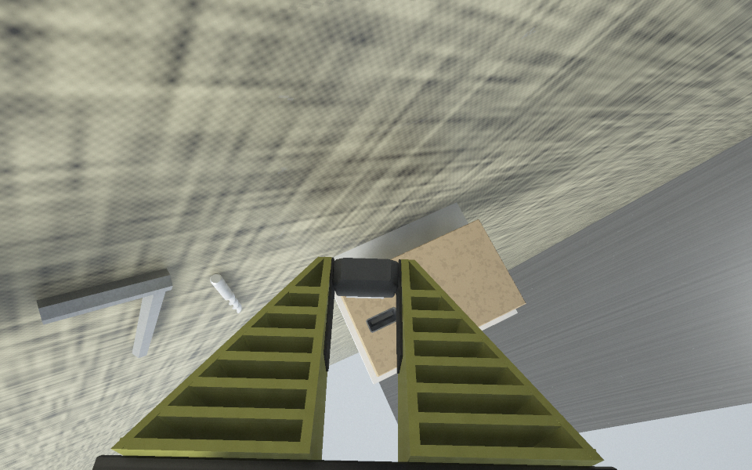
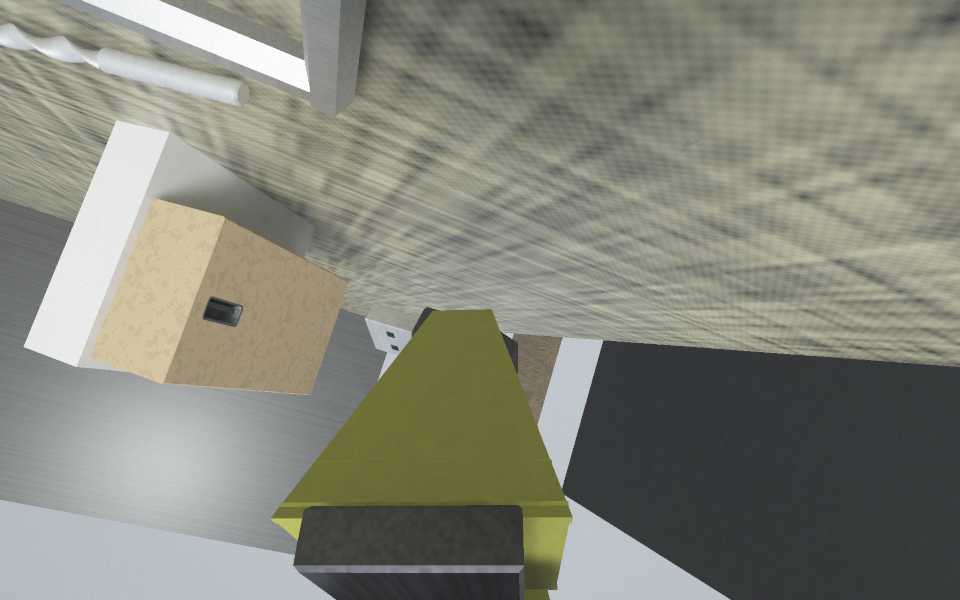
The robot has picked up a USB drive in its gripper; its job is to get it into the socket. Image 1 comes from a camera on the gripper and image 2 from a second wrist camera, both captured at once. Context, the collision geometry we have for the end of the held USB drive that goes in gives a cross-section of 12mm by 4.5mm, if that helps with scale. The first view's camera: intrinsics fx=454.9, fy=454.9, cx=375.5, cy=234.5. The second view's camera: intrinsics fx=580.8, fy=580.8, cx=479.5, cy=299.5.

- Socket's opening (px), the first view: (383, 319)
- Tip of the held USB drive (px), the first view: (365, 291)
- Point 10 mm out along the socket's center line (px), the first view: (384, 316)
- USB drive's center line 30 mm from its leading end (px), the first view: (366, 271)
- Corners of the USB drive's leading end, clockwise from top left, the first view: (346, 283), (384, 284), (384, 298), (346, 297)
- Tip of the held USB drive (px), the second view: (374, 326)
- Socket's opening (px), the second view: (223, 312)
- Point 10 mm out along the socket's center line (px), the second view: (257, 322)
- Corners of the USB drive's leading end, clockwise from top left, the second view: (373, 302), (384, 333), (375, 348), (363, 318)
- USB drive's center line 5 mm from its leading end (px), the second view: (394, 332)
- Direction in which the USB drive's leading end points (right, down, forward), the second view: [-0.93, -0.25, 0.26]
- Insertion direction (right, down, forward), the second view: [-0.93, -0.25, 0.26]
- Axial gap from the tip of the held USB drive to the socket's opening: 41.8 mm
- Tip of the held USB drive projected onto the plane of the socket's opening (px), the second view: (221, 280)
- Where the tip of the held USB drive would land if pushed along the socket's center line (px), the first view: (364, 308)
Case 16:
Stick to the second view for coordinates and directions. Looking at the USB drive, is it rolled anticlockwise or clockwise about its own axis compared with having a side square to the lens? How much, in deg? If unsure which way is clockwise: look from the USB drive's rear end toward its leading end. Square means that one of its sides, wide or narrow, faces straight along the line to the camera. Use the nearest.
Clockwise, 29°
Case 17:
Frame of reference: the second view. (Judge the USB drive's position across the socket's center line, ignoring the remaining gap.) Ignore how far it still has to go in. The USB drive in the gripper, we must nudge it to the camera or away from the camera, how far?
Away from the camera, 4.8 mm.
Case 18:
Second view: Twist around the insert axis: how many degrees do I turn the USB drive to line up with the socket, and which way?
27°, counterclockwise
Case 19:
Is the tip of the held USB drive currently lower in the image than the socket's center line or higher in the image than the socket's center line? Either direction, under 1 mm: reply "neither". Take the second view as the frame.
Higher
